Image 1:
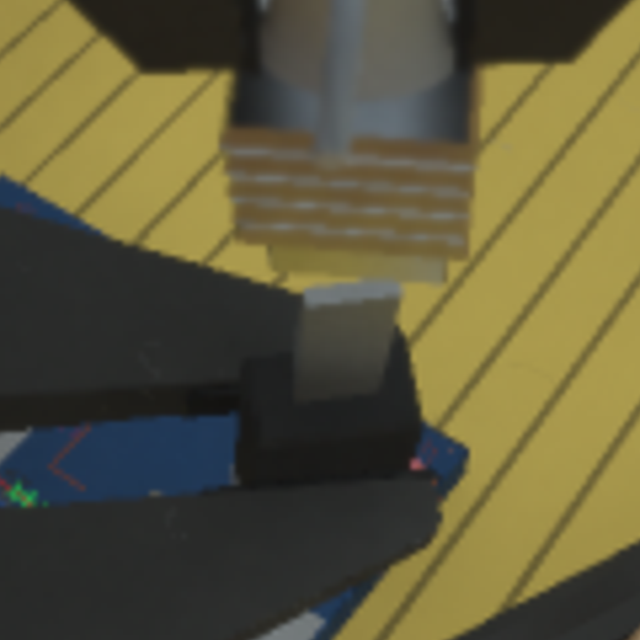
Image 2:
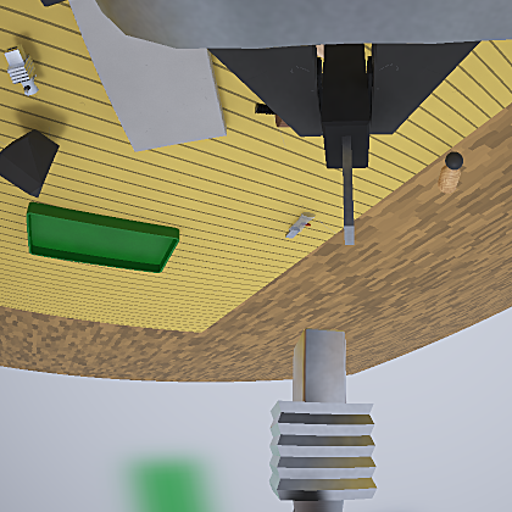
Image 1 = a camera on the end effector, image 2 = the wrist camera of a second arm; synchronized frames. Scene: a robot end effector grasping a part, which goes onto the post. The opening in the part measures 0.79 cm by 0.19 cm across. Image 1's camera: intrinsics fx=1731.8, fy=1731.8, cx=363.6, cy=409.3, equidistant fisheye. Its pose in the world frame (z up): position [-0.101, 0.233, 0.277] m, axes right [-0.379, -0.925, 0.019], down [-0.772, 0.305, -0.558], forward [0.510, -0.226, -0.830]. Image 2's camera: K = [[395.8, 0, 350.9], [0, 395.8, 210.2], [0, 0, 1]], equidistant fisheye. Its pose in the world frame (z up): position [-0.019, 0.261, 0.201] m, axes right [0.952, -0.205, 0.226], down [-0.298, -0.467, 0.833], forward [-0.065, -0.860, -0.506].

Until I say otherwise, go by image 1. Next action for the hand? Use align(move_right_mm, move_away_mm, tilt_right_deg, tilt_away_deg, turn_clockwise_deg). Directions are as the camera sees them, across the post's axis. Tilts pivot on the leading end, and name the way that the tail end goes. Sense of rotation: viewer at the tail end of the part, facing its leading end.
align(0.1, 5.6, 6, 2, -16)
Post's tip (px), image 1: (353, 291)
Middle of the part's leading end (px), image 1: (361, 241)
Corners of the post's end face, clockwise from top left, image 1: (302, 287), (399, 276), (403, 295), (306, 306)
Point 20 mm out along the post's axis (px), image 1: (379, 157)
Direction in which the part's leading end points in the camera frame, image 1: [0.01, 0.37, 0.93]
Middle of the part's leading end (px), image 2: (317, 340)
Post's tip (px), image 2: (349, 236)
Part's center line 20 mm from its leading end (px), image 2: (317, 472)
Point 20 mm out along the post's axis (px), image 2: (352, 352)
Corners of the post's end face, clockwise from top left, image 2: (343, 226), (354, 226), (354, 245), (344, 245)
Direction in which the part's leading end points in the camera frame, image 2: [-0.02, -0.82, 0.57]
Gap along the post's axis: 18 mm
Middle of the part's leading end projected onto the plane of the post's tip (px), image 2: (317, 231)
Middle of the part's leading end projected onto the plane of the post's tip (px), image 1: (339, 355)
